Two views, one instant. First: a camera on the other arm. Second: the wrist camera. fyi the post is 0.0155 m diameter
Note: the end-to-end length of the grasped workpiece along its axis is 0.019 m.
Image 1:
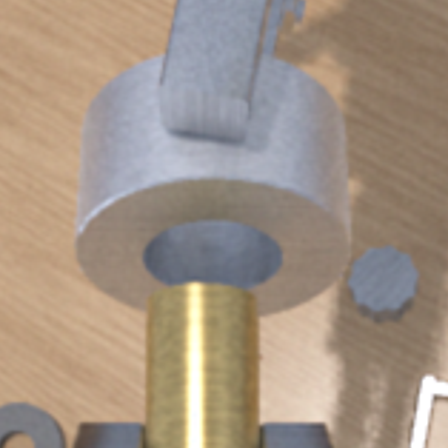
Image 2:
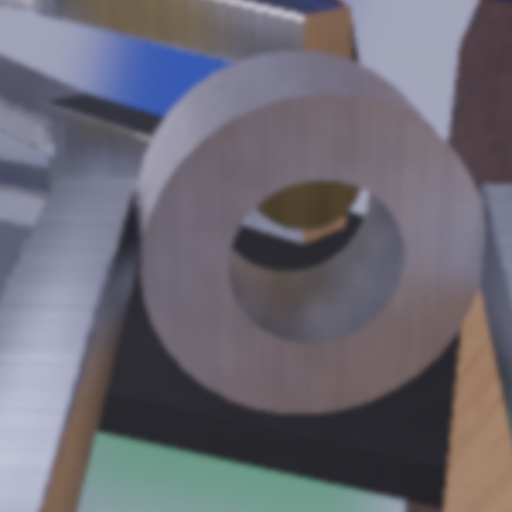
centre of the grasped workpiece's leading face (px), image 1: (212, 260)
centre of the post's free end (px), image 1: (202, 303)
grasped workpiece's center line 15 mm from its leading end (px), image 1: (213, 167)
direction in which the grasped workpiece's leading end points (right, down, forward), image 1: [-0.01, 0.95, -0.32]
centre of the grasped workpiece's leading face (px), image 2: (291, 200)
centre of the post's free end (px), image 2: (303, 174)
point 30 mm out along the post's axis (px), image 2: (303, 273)
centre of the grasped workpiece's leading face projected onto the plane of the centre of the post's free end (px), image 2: (292, 185)
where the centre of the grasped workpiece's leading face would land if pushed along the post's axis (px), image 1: (212, 299)

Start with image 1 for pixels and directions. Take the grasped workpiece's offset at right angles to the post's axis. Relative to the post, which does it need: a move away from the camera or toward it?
away

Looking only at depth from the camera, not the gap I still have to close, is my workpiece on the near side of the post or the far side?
It's on the near side.

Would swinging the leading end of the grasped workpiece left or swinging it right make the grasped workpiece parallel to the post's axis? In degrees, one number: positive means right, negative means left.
0

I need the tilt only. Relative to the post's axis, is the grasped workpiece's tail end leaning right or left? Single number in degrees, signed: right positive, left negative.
0

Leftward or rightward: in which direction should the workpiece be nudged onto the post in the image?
Leftward

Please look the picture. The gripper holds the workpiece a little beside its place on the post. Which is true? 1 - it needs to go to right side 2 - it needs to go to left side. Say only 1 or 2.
2

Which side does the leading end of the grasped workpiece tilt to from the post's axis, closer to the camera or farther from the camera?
closer

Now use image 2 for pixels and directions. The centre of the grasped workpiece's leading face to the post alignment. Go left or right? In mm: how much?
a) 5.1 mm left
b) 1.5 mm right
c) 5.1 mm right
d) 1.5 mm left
b
